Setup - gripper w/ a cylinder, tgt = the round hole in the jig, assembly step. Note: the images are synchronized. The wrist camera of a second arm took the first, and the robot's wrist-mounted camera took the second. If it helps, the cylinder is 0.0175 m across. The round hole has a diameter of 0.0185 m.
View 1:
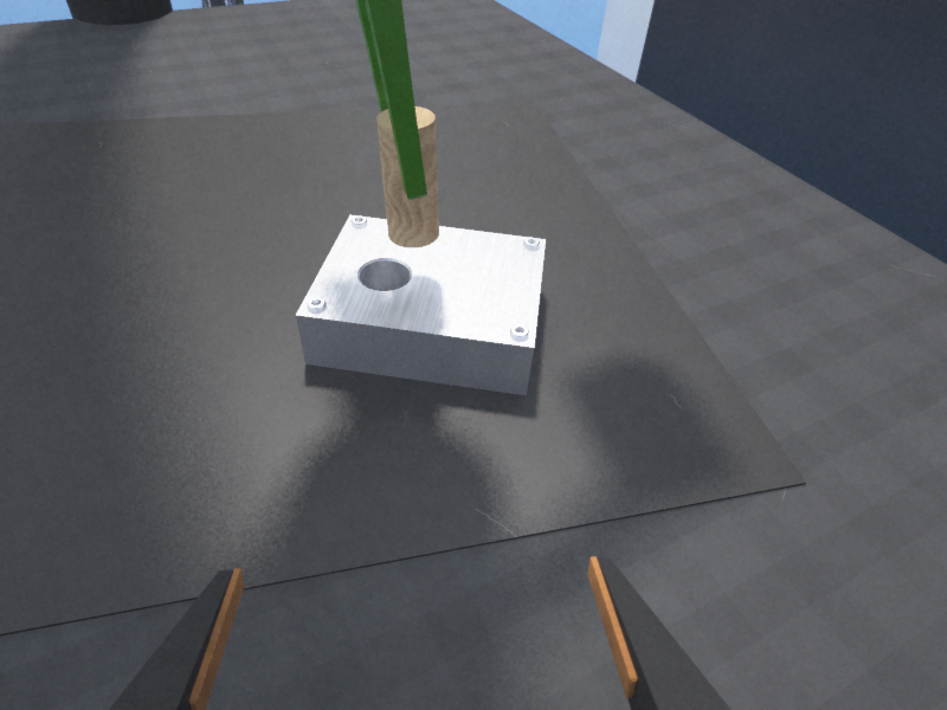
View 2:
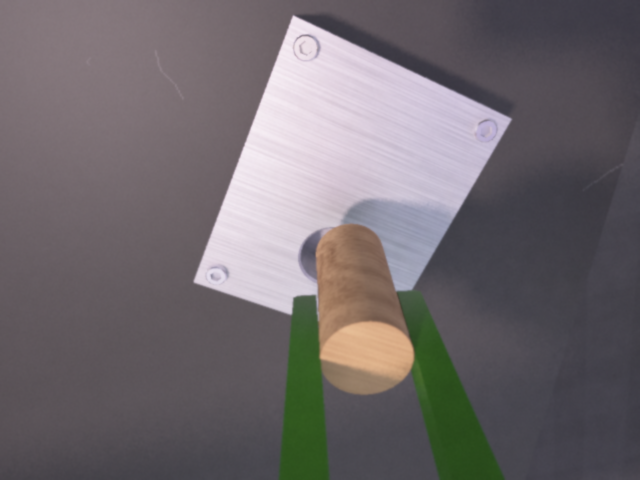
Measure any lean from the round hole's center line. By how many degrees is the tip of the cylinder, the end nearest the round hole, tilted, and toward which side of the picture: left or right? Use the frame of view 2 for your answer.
2° to the right
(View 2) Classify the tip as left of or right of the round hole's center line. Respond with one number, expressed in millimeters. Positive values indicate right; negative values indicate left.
5.3
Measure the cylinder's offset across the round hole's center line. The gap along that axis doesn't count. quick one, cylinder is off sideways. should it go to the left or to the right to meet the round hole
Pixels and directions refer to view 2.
to the left
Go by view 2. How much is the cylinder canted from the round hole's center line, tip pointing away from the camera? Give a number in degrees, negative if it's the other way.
-2
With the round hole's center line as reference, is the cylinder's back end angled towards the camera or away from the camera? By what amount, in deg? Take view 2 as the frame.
away, 2°
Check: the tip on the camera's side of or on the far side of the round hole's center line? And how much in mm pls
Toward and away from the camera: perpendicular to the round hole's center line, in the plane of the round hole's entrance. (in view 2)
camera's side, 9.5 mm
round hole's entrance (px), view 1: (384, 273)
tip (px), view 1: (413, 233)
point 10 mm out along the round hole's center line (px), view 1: (383, 251)
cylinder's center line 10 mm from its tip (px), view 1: (412, 208)
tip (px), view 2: (349, 253)
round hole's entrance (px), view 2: (331, 257)
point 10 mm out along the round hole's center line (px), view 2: (333, 273)
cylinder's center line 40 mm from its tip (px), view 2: (366, 357)
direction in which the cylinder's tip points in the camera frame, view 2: [-0.02, -0.46, 0.89]
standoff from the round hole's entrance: 18.2 mm
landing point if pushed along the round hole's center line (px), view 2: (343, 225)
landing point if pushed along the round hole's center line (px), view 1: (414, 276)
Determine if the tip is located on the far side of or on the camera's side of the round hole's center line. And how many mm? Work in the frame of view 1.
camera's side, 1.8 mm
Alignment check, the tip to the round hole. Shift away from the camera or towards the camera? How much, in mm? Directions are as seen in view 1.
away, 1.8 mm
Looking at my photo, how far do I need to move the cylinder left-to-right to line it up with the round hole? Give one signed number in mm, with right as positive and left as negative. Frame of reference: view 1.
-10.8 mm
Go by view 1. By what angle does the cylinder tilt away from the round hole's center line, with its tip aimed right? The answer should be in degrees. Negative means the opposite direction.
2
